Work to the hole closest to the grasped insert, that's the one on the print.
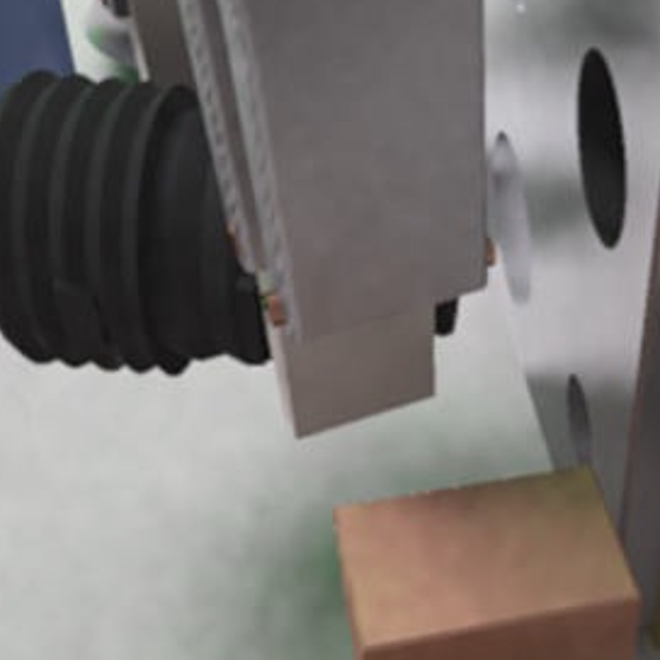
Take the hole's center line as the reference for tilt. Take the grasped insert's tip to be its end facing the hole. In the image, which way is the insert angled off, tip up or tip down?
Tip down
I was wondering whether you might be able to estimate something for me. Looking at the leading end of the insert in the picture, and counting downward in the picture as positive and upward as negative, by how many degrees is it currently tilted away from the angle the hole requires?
+11°
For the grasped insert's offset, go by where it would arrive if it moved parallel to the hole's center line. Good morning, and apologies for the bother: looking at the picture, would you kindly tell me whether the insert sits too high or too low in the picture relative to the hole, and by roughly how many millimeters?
Too low, by 14.9 mm
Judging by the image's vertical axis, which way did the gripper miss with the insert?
Down
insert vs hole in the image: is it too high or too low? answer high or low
low
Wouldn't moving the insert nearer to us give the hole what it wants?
Yes
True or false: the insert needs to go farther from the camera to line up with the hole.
False
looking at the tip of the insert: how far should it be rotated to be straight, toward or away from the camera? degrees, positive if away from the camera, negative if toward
+12°
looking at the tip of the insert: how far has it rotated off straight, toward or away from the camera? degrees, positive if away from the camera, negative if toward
-12°
